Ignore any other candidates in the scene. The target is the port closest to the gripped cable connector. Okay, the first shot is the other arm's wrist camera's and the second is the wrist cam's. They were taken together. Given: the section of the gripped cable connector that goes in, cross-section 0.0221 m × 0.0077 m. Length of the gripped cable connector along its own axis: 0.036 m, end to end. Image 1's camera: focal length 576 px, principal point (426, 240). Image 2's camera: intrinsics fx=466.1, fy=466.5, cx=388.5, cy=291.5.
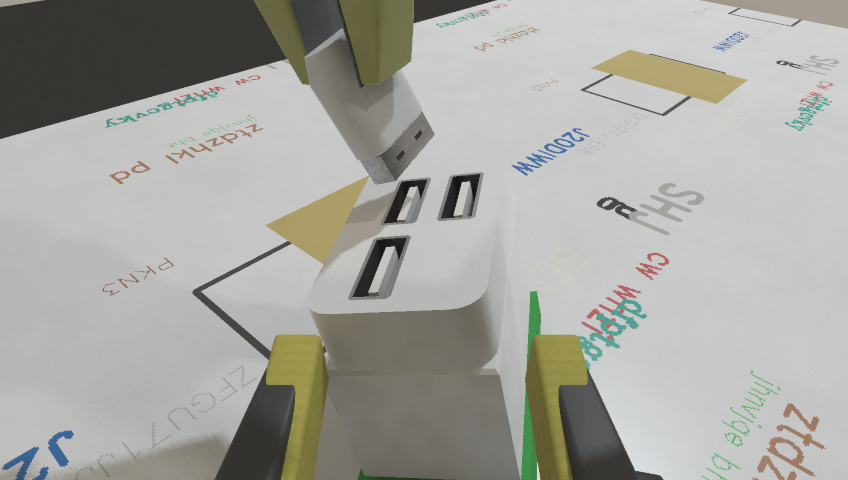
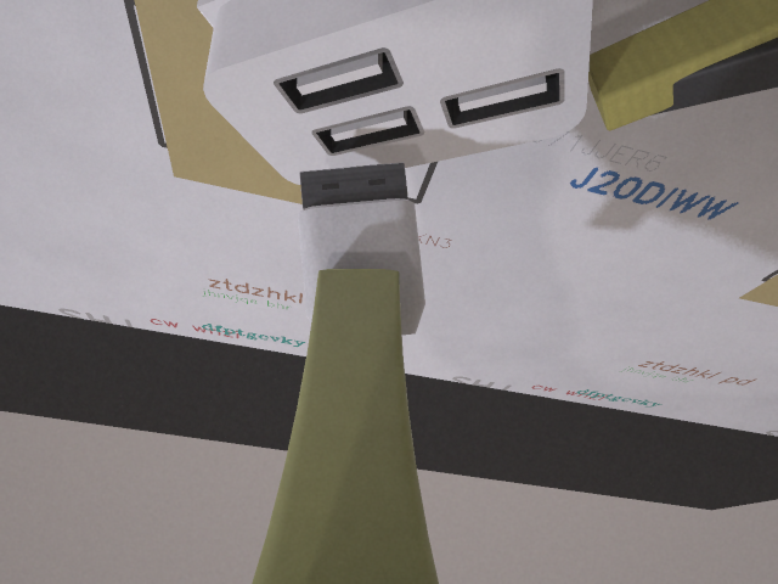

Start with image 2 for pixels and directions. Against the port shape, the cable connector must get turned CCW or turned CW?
CCW
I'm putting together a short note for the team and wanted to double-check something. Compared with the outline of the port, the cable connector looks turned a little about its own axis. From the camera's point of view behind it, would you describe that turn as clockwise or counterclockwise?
Clockwise
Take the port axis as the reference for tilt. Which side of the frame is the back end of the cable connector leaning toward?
Right
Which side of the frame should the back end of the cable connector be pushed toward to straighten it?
Left
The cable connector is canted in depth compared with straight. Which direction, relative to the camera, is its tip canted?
Toward the camera
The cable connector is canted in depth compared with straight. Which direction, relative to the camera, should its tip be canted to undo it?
Away from the camera
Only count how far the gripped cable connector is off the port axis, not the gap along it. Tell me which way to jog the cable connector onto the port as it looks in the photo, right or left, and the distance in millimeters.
Right, 3 millimeters
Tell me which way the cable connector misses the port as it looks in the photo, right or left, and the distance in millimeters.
Left, 3 millimeters
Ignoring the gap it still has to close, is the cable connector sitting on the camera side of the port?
Yes
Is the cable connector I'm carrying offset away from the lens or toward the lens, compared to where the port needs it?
It's offset toward the lens.
